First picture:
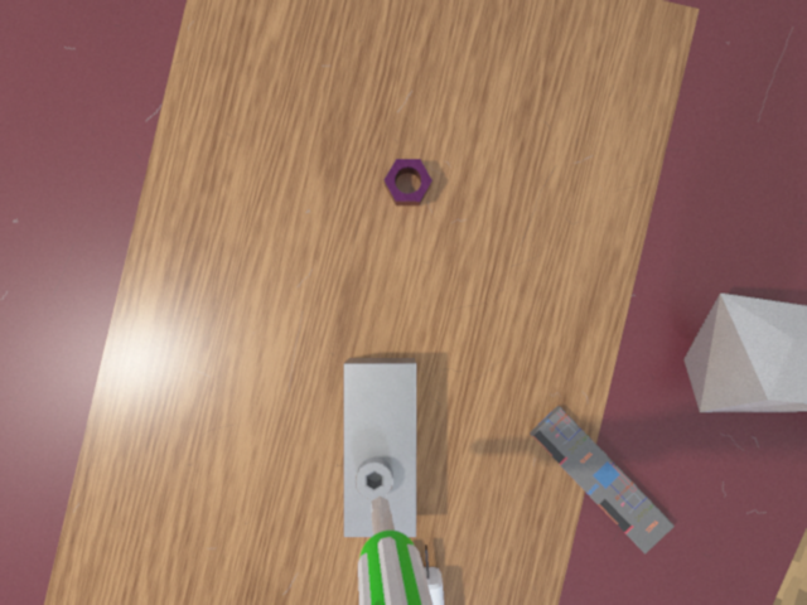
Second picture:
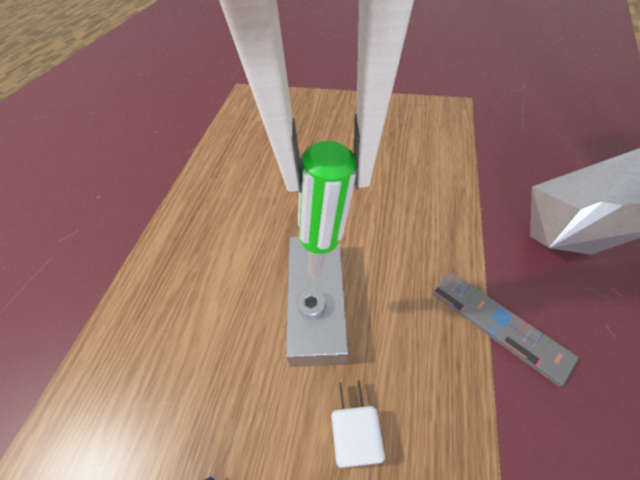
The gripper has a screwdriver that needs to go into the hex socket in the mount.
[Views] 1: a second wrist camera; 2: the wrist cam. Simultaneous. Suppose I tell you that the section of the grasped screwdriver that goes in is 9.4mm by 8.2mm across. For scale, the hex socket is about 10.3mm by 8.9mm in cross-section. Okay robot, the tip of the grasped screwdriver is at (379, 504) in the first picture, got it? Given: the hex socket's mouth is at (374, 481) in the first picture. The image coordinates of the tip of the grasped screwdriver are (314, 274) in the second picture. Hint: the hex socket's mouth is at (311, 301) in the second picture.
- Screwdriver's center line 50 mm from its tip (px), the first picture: (390, 571)
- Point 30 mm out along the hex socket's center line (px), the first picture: (369, 506)
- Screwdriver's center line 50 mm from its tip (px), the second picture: (320, 228)
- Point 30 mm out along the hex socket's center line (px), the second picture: (307, 280)
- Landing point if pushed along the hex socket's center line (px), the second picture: (317, 297)
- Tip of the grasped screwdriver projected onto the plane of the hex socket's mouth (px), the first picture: (383, 476)

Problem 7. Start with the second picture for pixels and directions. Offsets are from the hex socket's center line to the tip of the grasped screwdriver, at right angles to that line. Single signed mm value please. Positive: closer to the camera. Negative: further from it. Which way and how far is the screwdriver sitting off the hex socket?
-2

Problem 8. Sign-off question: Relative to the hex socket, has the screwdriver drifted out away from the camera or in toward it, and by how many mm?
Out away from the camera, 2 mm

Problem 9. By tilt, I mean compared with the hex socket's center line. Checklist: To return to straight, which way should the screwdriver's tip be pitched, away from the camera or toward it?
The tip should be pitched 3° toward the camera.

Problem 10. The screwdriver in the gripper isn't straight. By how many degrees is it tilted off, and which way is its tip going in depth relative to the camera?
3°, tip away from the camera

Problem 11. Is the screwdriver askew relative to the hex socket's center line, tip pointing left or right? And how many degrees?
Left, 7 deg

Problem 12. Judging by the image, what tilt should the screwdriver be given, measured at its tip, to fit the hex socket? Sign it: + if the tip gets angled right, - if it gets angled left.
7°

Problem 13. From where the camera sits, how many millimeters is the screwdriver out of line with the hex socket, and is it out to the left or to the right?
5 mm, to the right

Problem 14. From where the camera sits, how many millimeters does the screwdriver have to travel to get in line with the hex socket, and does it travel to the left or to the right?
5 mm, to the left

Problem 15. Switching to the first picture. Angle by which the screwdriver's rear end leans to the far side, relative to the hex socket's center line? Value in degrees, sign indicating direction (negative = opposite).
1

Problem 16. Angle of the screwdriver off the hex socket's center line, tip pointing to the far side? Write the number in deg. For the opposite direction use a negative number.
-1
